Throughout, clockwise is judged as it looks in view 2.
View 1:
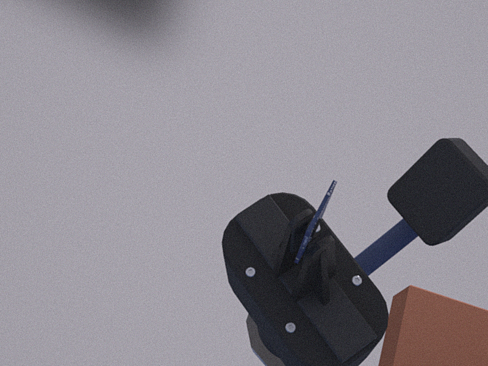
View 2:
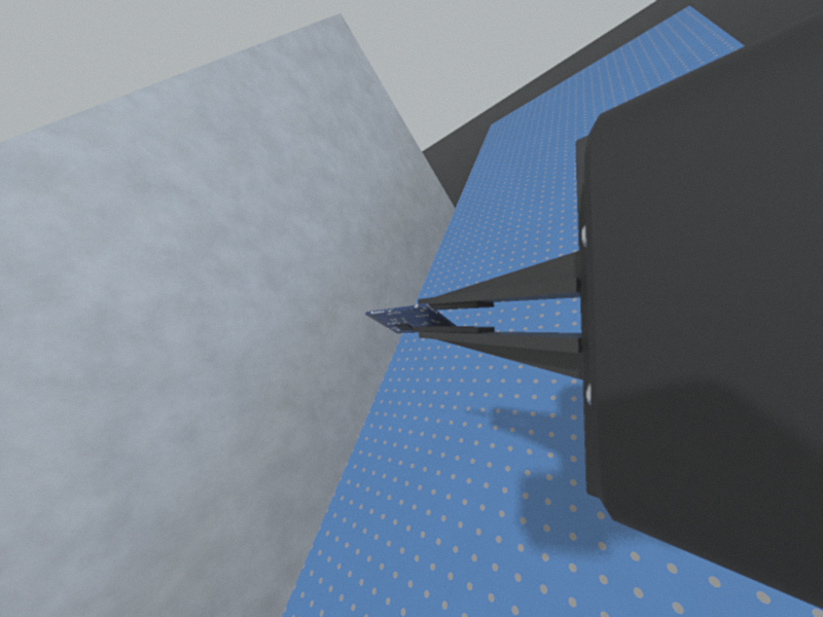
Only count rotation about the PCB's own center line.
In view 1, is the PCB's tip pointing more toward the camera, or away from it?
toward
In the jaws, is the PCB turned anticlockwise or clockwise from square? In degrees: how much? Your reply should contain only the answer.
clockwise, 27°
